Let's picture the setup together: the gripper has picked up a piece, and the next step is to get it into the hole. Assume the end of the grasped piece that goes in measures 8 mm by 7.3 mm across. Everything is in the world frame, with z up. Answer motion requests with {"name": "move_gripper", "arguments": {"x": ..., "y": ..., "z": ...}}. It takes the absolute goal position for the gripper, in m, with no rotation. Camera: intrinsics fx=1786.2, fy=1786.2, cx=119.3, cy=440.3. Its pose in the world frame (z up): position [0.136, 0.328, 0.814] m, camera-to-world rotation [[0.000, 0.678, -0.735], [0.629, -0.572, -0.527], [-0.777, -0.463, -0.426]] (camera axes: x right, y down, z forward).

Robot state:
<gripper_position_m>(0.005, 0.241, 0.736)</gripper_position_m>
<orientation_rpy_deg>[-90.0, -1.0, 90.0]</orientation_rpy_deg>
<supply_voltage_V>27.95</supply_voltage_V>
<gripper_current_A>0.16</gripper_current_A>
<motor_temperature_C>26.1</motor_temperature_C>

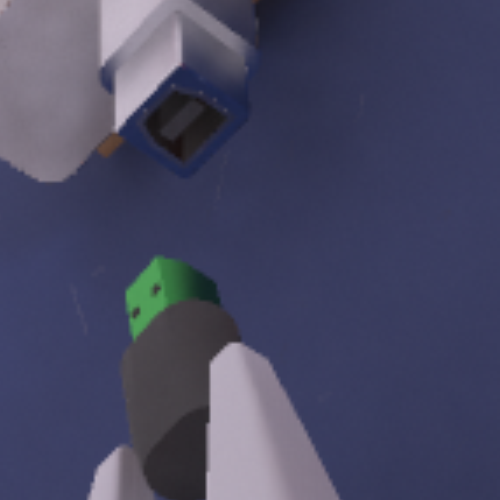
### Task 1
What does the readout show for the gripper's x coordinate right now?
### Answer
0.005 m
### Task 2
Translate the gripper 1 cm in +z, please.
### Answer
{"name": "move_gripper", "arguments": {"x": 0.005, "y": 0.241, "z": 0.746}}
